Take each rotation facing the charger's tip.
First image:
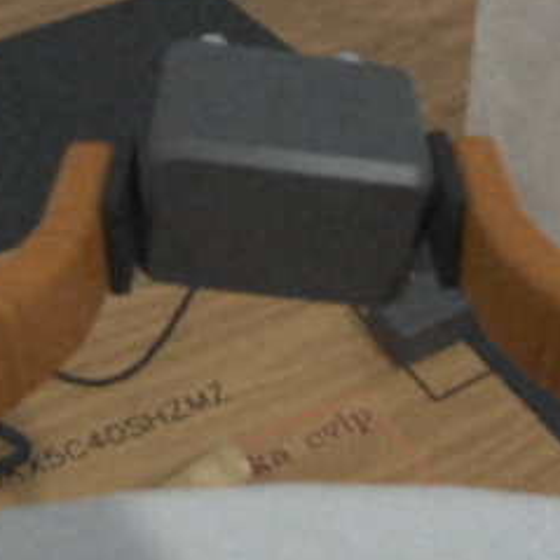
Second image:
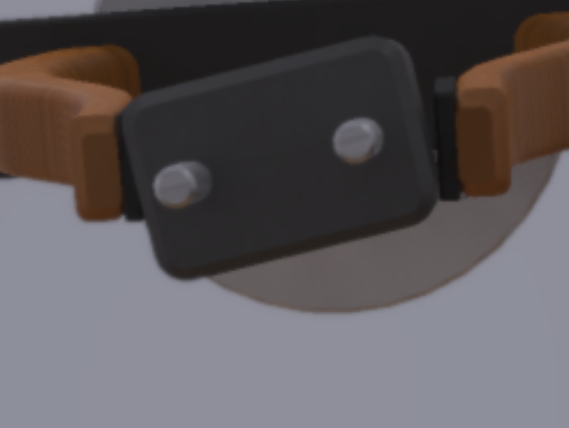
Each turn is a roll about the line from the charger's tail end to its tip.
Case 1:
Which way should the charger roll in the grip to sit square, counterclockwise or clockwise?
Clockwise
